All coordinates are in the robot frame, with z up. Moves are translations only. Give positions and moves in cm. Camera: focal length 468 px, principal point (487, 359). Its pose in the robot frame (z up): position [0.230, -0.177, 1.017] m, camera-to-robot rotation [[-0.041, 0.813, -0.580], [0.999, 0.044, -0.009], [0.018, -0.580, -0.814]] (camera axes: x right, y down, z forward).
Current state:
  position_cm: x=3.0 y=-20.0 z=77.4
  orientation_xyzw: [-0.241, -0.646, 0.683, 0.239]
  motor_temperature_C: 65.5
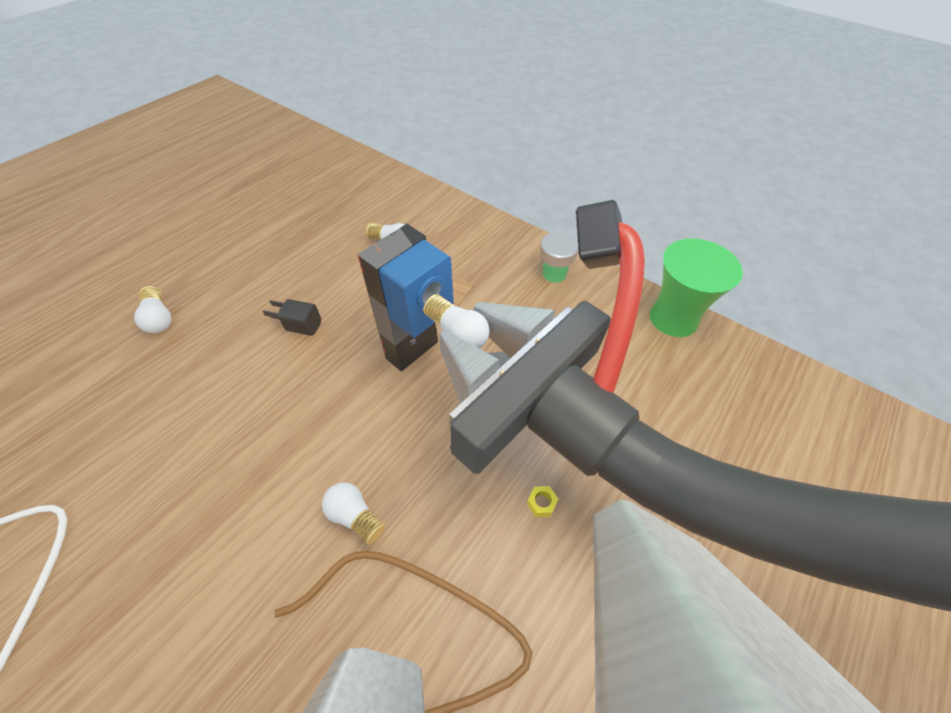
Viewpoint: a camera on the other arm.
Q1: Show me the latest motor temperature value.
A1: 65.5 C
